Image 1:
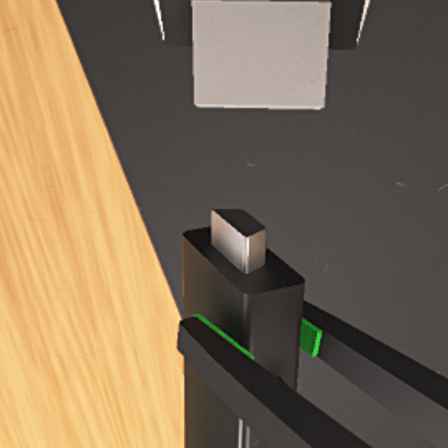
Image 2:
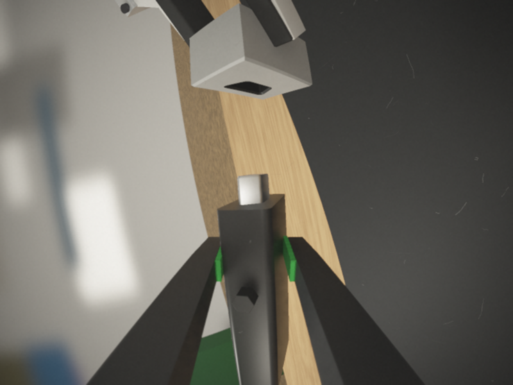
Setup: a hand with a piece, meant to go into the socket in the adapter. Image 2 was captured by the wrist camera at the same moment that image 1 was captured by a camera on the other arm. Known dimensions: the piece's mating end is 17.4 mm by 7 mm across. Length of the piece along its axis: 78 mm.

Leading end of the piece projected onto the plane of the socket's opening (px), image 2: (246, 86)
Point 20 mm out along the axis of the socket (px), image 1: (242, 174)
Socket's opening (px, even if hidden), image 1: (243, 80)
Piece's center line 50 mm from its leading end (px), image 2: (263, 309)

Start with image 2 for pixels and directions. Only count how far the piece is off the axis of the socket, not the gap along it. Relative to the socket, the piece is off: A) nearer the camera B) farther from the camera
A

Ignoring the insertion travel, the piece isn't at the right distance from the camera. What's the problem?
It's too close to the camera.
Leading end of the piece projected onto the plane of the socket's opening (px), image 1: (242, 84)
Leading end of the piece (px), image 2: (254, 174)
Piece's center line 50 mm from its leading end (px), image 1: (235, 404)
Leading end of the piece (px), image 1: (241, 220)

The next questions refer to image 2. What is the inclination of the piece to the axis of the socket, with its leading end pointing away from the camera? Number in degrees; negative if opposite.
+1
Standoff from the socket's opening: 29.7 mm

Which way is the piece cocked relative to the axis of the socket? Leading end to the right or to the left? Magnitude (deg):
Right, 2°

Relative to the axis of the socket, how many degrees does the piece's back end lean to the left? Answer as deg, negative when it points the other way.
+2
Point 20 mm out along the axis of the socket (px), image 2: (257, 144)

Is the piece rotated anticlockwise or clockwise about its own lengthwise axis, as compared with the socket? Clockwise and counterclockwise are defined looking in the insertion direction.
Clockwise
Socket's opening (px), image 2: (251, 88)
